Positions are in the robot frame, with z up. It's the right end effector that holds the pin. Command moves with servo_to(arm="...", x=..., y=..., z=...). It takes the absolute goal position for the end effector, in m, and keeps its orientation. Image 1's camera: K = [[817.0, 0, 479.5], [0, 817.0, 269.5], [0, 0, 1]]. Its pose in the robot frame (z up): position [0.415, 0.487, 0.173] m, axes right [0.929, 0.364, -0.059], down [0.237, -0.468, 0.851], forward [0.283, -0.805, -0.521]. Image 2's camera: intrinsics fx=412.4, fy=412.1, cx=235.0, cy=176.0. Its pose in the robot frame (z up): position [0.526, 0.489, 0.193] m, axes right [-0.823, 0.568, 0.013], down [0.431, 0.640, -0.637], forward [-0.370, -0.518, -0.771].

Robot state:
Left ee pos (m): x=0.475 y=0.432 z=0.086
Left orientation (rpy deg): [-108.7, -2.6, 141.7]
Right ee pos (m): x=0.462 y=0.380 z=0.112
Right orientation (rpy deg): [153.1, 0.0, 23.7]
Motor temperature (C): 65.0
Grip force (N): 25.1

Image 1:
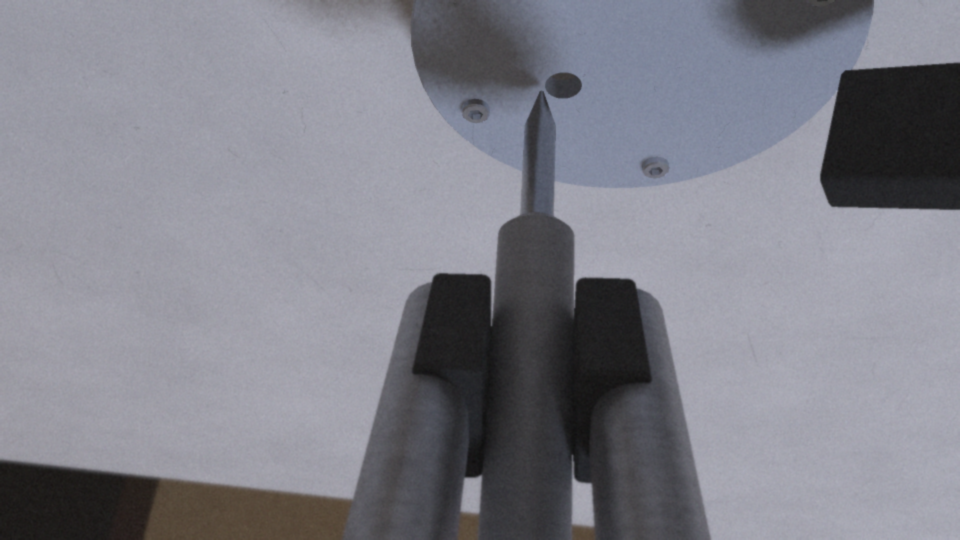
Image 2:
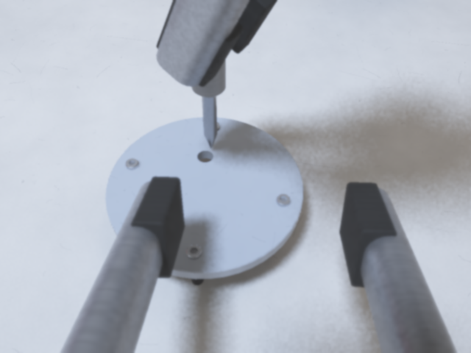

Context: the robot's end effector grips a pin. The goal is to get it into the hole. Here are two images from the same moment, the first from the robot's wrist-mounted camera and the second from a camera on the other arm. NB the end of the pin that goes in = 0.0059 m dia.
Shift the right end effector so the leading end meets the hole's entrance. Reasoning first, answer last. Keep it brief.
Now at x=0.462 y=0.380 z=0.112
Move by x=0.004 y=0.001 z=-0.002
x: 0.462 + 0.004 = 0.466
y: 0.380 + 0.001 = 0.381
z: 0.112 - 0.002 = 0.110
Final answer: servo_to(arm="right", x=0.466, y=0.381, z=0.110)
